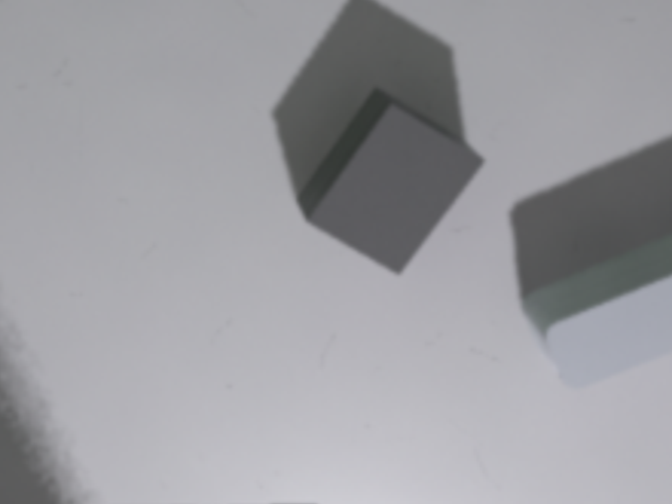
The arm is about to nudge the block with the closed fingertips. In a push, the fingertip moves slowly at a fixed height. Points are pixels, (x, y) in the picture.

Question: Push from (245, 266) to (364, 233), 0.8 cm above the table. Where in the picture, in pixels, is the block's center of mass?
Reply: (387, 180)

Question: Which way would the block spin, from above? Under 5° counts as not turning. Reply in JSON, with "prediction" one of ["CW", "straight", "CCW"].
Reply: {"prediction": "CCW"}
